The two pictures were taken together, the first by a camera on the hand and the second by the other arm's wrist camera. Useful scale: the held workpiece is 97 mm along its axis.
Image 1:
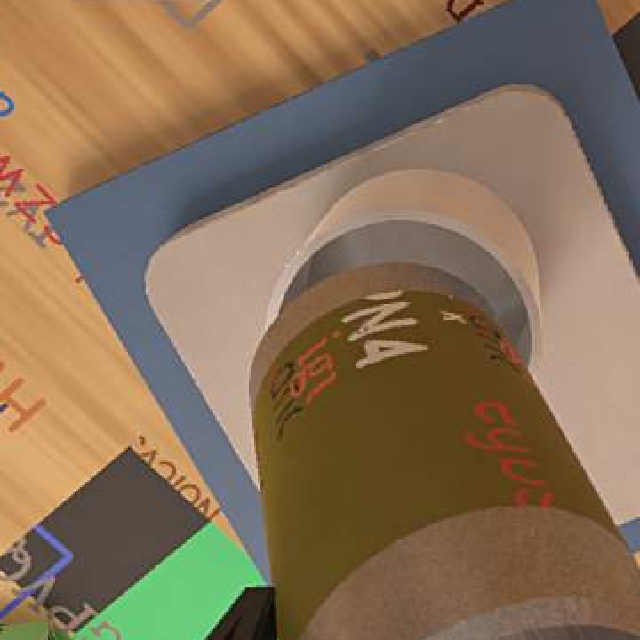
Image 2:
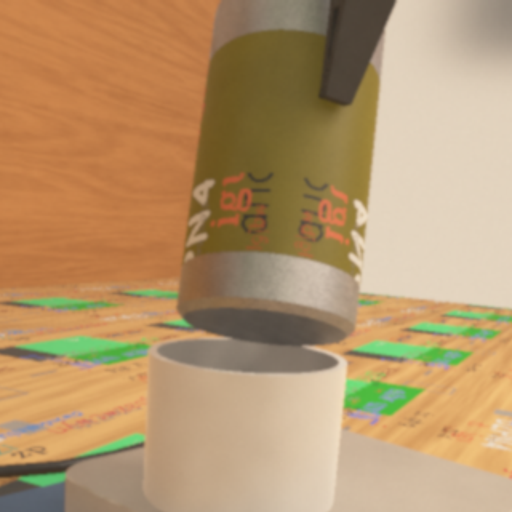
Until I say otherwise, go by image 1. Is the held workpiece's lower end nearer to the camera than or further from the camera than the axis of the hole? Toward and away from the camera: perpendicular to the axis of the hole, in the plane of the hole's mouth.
further
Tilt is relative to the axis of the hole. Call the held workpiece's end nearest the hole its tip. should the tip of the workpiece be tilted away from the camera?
yes
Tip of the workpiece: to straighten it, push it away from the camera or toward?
Away
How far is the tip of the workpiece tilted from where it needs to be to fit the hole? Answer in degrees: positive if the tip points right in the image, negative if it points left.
-19°
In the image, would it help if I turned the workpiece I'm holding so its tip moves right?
Yes
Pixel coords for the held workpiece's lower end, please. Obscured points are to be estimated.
[381, 371]
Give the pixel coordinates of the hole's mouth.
[404, 343]
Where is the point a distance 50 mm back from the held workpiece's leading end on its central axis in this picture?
[444, 559]
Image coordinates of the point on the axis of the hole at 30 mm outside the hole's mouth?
[384, 410]
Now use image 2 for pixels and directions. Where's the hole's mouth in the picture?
[248, 354]
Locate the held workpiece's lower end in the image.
[264, 328]
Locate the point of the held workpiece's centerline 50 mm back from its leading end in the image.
[285, 146]
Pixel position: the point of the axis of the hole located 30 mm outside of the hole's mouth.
[256, 238]
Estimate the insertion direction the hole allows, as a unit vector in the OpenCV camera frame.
[-0.07, 0.97, 0.22]
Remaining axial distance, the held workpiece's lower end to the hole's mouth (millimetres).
7 mm
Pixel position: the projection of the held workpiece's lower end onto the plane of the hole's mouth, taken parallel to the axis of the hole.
[262, 356]
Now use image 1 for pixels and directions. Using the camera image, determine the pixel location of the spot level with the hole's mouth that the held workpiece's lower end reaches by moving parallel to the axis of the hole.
[386, 356]
